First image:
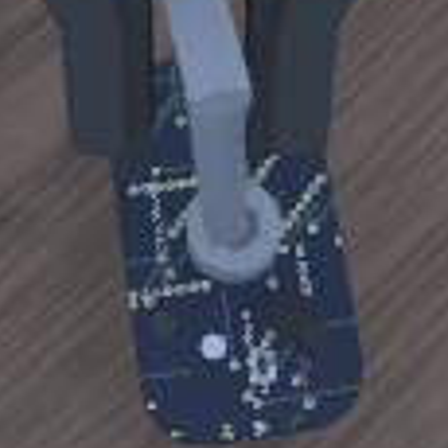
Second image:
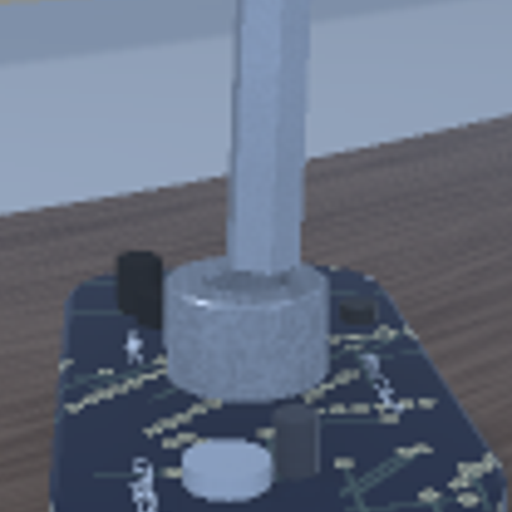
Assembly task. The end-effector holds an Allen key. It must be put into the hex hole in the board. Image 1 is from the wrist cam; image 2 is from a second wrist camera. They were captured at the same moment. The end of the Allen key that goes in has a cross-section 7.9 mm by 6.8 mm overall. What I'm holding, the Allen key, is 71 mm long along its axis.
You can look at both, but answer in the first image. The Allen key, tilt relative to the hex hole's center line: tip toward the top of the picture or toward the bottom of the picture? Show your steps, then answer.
Tip at [224, 223]
50 mm back along its center line: [217, 123]
If it were straight, that would be at [234, 134]
The difference has a component of 11.5 px toward the top of the picture
At about 7.61 px/mm, that's 11.5 / 7.61 = 1.5 mm
Its top leans asin(1.5 / 50) = 2° that way, so its tip points toward the bottom of the picture
Answer: down

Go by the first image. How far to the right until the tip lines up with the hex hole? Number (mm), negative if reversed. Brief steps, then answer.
Tip at [224, 223], hex hole at [234, 225]
Gap along the axis ≈ 1.4 mm
Pushed straight in, it lands at [224, 225]
Its miss has a component of 10.0 px to the left
Scale that way ≈ 5.8 px/mm
Offset = 10.0 / 5.8 = 1.7 mm
Answer: 1.7

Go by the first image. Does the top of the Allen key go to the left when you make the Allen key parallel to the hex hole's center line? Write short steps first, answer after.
Tip at [224, 223]
50 mm back along its center line: [217, 123]
If it were straight, that would be at [234, 134]
The difference has a component of 17.3 px to the left
At about 8.0 px/mm, that's 17.3 / 8.0 = 2.2 mm
Its top leans asin(2.2 / 50) = 3° that way, so its tip points to the right
Answer: no

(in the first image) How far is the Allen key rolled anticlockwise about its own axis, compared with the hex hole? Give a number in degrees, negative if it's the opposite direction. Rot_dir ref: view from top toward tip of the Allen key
5
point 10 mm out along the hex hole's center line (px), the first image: [236, 211]
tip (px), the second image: [262, 266]
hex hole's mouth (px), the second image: [245, 278]
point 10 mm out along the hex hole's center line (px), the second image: [245, 186]
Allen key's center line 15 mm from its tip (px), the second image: [268, 127]
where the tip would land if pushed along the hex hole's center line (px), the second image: [262, 278]

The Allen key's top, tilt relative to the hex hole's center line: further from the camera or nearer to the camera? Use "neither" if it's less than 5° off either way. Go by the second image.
neither
